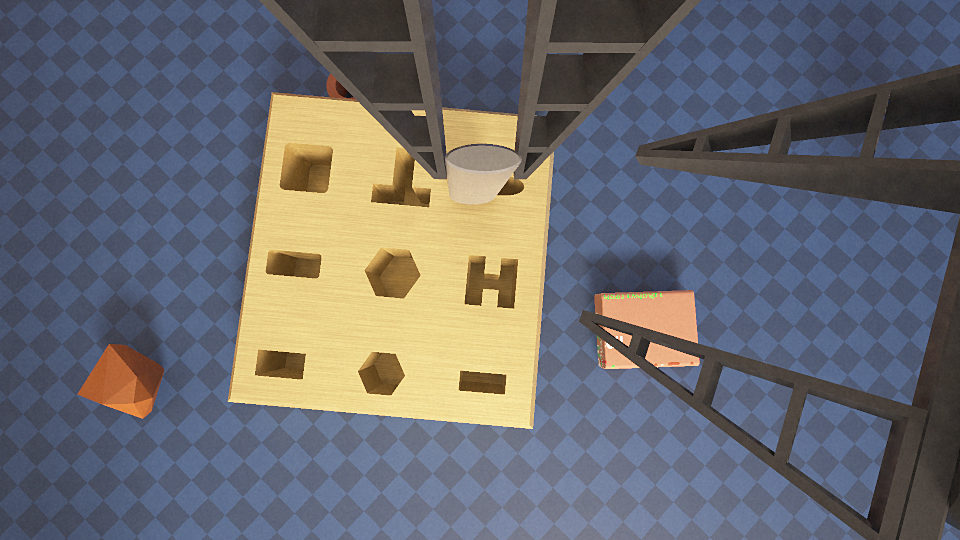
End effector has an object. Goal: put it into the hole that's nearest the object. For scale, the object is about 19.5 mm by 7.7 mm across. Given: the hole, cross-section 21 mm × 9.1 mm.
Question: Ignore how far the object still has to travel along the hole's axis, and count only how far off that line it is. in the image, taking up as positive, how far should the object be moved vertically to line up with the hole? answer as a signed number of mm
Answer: +5.4 mm
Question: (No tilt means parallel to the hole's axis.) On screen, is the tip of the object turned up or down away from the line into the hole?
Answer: up
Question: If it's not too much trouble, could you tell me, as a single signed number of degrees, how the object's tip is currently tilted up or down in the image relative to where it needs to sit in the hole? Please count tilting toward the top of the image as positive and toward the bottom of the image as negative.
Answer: +8°
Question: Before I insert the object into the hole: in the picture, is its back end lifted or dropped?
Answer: Dropped
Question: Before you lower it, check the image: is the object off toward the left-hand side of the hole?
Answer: Yes
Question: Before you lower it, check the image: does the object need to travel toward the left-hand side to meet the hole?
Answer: No
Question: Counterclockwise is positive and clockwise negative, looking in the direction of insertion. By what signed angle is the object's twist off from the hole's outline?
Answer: +5°
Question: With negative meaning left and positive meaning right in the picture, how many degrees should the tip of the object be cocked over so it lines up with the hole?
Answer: 3°
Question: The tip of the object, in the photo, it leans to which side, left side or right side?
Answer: left
